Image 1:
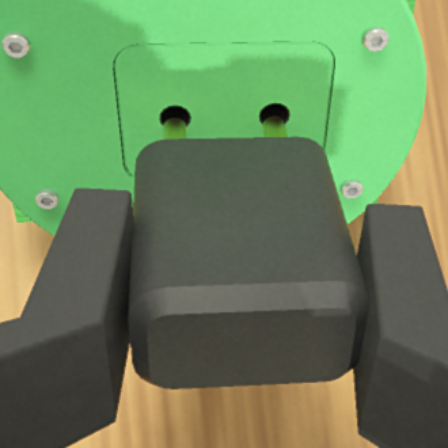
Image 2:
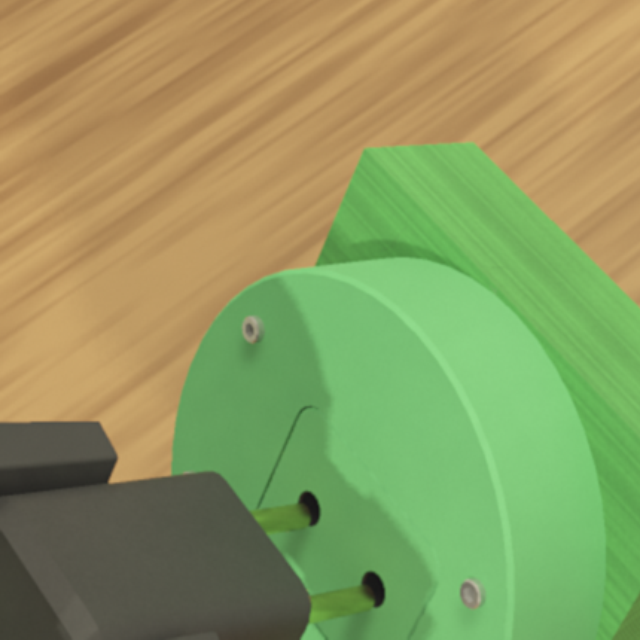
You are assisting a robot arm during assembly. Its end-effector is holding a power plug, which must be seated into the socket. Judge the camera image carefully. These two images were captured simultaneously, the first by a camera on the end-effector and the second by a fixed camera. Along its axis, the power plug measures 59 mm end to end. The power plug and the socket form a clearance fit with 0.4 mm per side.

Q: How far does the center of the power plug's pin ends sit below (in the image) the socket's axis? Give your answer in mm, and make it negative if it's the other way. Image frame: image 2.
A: 1
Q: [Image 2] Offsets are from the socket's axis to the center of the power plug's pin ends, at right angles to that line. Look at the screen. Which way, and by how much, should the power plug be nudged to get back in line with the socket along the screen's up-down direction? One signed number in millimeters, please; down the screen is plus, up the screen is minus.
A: -1 mm
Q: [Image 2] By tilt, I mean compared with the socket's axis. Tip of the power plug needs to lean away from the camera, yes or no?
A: No
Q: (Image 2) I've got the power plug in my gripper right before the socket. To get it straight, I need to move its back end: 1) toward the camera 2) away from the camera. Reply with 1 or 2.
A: 2
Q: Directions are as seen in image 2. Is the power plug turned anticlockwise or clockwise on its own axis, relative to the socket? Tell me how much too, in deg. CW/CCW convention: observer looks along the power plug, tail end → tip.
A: clockwise, 1°
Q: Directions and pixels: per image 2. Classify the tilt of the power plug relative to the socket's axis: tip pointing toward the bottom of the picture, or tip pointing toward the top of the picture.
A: down
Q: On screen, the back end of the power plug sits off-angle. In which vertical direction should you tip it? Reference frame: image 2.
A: Down
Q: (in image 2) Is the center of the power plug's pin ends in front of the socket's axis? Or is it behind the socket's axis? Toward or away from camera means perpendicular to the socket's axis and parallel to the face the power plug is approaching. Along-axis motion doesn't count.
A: behind
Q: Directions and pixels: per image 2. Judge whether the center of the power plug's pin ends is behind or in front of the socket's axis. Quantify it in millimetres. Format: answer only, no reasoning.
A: behind, 2 mm
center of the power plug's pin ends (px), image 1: [224, 125]
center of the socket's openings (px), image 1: [225, 116]
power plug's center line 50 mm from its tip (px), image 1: [246, 305]
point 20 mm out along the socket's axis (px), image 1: [232, 186]
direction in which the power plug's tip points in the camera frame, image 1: [-0.10, -0.62, 0.78]
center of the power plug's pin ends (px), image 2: [334, 555]
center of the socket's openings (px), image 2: [340, 548]
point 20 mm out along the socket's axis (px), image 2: [238, 576]
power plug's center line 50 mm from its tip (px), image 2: [69, 605]
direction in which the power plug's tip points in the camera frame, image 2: [0.61, -0.02, 0.80]
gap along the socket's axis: 0 mm
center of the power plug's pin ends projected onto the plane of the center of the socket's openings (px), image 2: [336, 555]
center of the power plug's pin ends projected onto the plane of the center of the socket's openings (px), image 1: [224, 124]
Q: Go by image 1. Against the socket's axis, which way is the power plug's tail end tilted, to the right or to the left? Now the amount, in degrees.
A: right, 1°
